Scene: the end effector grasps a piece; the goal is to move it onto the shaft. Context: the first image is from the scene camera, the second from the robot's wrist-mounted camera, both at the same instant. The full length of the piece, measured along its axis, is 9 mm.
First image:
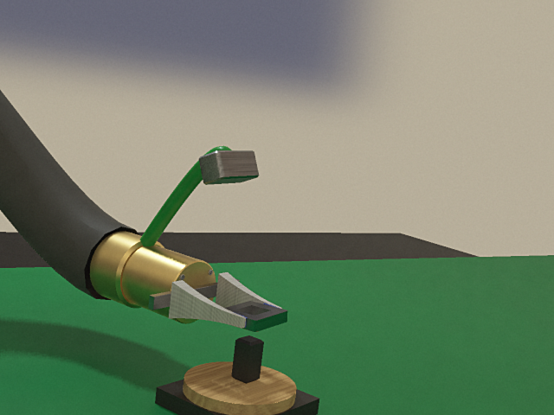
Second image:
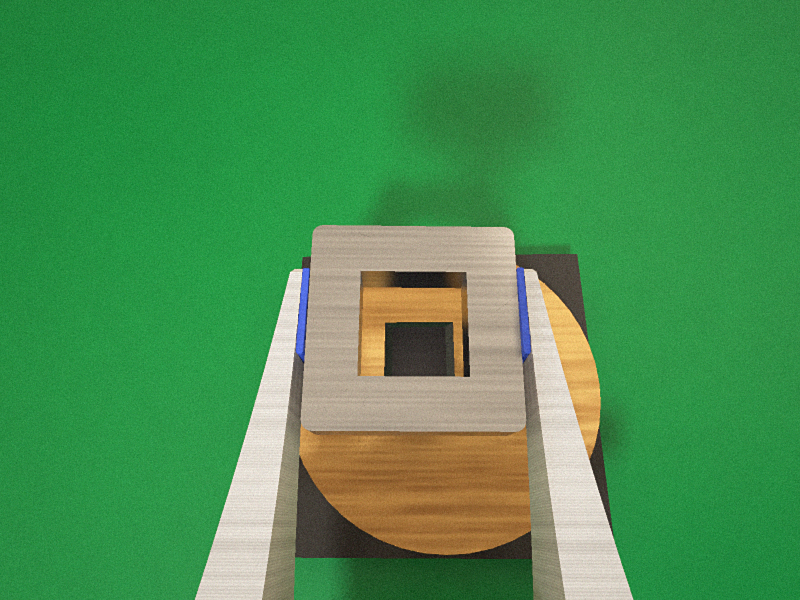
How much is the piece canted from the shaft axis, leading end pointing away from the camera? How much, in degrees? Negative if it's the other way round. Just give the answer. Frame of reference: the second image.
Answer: +3.4
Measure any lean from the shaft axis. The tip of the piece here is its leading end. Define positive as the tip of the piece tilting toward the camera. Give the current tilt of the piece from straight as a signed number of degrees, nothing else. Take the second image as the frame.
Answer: -3.4
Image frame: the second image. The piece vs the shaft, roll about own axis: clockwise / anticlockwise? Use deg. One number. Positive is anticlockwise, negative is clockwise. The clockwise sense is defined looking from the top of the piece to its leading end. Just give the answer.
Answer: 0.0
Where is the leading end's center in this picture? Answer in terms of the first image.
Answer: [252, 321]
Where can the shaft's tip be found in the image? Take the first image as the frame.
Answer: [250, 338]
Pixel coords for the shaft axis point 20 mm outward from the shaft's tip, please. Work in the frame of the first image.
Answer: [252, 314]
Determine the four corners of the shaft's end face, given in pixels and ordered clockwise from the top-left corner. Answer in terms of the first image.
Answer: [239, 337], [249, 335], [260, 339], [250, 342]
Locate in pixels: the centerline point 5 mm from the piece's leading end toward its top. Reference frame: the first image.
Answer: [252, 315]
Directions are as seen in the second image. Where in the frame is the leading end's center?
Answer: [412, 335]
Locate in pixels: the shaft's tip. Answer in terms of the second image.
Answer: [419, 352]
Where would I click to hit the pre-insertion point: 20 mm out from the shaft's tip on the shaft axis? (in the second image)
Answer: [418, 323]
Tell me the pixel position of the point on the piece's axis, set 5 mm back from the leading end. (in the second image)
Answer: [413, 328]
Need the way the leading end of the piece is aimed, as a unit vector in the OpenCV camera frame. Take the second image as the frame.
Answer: [-0.02, 0.32, 0.95]
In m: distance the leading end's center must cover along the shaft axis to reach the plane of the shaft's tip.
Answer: 0.0140 m
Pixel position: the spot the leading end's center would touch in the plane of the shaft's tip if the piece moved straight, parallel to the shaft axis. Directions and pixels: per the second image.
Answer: [413, 354]
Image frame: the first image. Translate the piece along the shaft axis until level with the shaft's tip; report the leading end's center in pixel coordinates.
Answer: [250, 338]
